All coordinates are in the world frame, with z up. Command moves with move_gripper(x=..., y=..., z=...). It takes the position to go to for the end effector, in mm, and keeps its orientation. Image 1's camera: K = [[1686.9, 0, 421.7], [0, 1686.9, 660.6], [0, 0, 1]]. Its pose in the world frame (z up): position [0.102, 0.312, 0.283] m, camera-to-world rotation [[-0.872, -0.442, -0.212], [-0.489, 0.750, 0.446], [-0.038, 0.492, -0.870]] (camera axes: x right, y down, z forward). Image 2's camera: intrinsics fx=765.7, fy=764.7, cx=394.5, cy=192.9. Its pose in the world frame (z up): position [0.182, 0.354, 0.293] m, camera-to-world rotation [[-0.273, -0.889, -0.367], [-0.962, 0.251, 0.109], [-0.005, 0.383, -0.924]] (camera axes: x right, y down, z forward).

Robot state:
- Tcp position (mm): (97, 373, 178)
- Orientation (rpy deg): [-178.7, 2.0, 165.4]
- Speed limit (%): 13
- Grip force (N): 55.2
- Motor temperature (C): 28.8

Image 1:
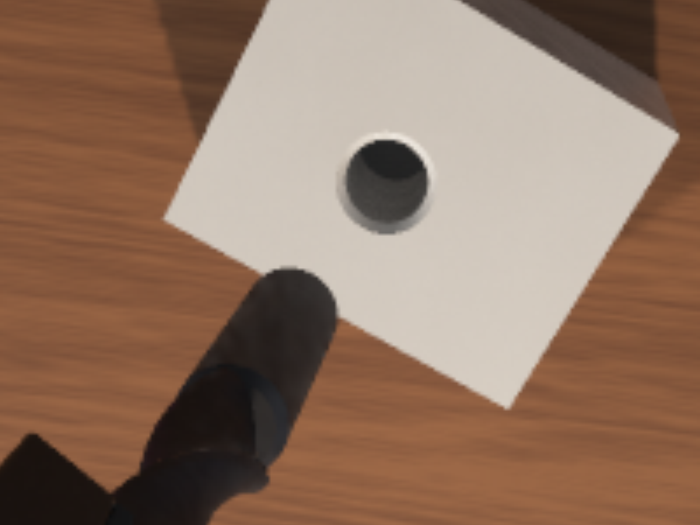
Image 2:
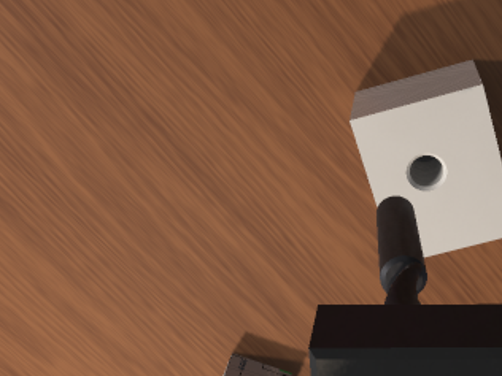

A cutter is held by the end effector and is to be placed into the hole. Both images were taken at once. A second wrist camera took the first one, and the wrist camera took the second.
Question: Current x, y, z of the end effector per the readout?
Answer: (97, 373, 178)
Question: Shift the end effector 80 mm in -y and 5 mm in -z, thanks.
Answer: move_gripper(x=97, y=293, z=173)
